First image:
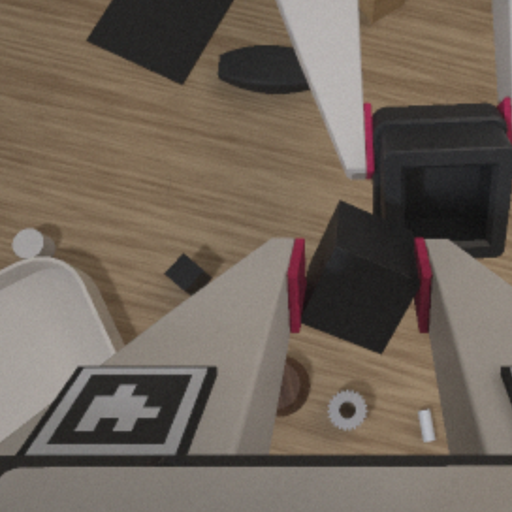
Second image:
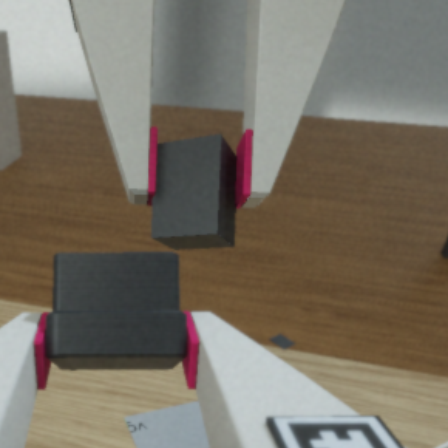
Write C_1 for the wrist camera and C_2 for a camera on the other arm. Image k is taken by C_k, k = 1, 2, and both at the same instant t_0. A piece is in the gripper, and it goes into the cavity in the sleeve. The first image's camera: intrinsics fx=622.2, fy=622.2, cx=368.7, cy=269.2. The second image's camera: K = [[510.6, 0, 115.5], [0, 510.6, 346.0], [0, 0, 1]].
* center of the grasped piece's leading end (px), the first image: (359,249)
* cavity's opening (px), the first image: (447,208)
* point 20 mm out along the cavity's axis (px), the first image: (464,256)
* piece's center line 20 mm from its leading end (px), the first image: (359,292)
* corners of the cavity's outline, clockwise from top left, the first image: (406,171), (494,167), (486,242), (405,246)
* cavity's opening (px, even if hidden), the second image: (116,269)
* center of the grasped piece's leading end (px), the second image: (194,242)
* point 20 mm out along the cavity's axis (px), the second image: (115,194)
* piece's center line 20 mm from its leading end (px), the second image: (196,166)
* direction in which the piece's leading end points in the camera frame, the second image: [-0.04, 1.00, 0.01]
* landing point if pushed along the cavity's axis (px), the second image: (194,274)
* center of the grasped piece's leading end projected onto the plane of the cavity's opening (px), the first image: (358,229)
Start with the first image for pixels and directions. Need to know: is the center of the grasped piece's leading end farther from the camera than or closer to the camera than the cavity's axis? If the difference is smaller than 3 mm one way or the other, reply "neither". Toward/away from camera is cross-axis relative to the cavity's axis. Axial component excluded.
neither
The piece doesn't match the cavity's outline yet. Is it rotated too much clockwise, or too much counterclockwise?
It's rotated too much clockwise.
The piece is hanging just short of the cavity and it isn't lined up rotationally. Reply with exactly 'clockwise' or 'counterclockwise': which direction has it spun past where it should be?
clockwise
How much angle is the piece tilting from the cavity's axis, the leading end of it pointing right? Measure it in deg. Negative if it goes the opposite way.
1
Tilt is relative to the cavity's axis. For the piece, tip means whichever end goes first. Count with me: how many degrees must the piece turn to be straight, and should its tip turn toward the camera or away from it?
9 degrees, toward the camera.
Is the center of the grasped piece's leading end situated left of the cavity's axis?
yes
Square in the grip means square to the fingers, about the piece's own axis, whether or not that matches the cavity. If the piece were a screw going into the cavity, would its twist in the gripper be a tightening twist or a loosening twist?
It would be a tightening twist of 25 degrees.
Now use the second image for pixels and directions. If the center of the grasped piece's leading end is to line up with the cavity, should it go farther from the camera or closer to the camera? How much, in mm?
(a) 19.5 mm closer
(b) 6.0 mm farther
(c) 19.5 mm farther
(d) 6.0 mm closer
d
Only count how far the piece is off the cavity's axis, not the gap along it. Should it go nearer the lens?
Yes
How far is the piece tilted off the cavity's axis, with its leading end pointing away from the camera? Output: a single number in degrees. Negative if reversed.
8
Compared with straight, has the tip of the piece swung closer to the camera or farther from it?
farther
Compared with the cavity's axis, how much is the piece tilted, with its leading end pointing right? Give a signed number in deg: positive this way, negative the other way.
-3
